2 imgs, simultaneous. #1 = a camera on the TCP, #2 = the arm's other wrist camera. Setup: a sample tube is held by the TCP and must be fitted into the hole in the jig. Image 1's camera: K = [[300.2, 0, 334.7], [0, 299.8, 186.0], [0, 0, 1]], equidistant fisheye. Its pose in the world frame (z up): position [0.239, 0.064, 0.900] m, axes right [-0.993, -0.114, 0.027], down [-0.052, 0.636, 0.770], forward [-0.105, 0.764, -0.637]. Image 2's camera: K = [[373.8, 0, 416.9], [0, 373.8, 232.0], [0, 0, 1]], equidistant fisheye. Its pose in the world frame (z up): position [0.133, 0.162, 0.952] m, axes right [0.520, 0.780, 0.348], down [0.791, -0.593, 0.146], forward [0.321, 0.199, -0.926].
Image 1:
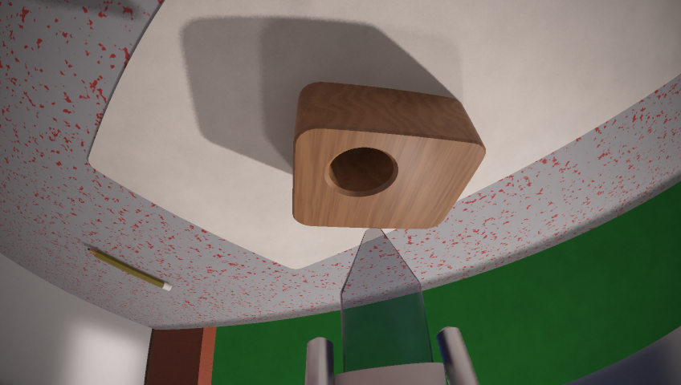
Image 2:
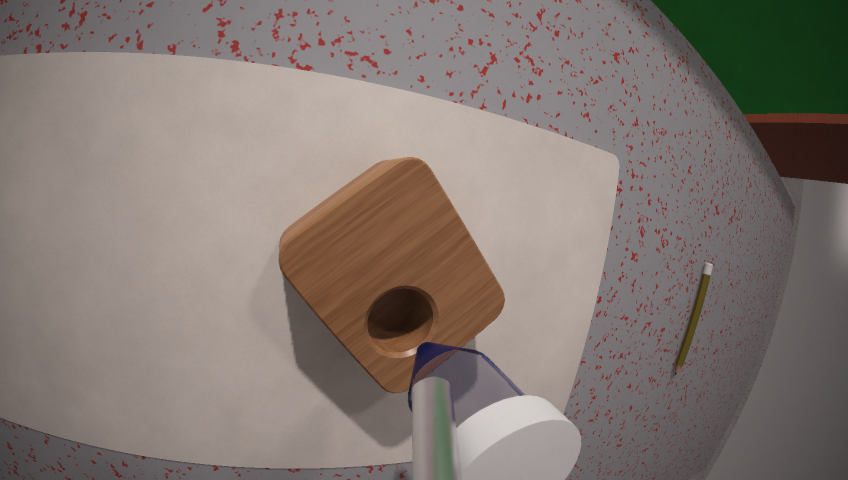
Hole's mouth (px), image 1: (361, 174)
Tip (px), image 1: (373, 232)
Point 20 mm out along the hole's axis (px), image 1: (365, 209)
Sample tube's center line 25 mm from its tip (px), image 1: (380, 289)
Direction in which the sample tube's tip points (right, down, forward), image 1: [-0.03, -0.73, 0.69]
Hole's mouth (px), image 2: (402, 323)
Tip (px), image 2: (426, 350)
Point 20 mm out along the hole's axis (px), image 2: (418, 341)
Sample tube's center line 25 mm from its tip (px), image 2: (452, 388)
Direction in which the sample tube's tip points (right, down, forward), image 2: [-0.30, -0.19, 0.93]
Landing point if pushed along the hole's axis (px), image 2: (399, 319)
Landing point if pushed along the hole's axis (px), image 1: (366, 174)
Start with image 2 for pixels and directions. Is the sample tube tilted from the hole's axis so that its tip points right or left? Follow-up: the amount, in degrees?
3° right
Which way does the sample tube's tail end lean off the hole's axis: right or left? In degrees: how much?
3° left
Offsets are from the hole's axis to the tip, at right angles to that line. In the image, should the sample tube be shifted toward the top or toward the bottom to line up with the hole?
Toward the bottom
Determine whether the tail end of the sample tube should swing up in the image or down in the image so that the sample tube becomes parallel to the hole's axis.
Up
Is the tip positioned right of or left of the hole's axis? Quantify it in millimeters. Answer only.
1.4 mm left
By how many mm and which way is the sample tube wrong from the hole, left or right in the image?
1.4 mm left
